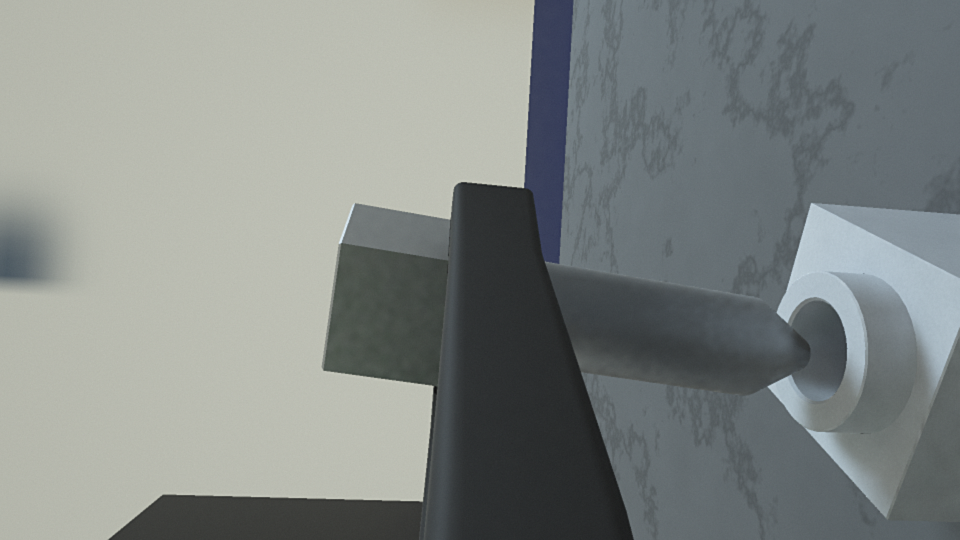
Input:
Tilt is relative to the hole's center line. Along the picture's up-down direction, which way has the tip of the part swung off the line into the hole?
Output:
Downward
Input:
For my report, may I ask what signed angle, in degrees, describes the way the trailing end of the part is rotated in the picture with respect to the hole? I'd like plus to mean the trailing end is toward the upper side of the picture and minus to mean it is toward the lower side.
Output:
+5°
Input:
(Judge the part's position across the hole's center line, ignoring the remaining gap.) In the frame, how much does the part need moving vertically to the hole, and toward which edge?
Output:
1 mm, toward the top edge
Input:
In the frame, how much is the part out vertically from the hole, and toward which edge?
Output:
1 mm, toward the bottom edge
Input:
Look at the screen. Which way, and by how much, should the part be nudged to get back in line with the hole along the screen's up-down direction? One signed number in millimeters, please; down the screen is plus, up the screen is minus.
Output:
-1 mm
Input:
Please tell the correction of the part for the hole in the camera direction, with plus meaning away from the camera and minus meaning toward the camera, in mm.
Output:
-1 mm
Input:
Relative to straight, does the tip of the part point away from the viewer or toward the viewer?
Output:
away
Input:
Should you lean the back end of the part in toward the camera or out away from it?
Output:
away
